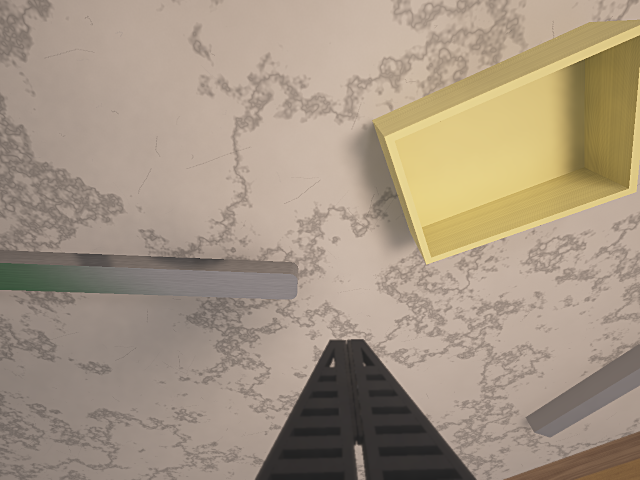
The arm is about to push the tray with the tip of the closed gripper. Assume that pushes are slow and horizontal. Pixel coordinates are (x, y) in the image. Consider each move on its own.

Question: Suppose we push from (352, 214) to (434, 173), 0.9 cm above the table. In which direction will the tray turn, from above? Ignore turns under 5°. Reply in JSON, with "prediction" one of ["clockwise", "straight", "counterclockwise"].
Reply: {"prediction": "straight"}

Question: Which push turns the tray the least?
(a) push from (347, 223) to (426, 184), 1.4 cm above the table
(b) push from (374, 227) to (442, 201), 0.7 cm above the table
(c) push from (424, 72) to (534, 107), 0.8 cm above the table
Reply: (a)

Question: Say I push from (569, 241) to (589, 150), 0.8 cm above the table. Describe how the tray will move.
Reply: It slides, and turns counterclockwise by about 20° (seen from above).

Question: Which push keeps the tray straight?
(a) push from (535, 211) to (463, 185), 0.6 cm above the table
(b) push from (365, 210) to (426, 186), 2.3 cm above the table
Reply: (b)
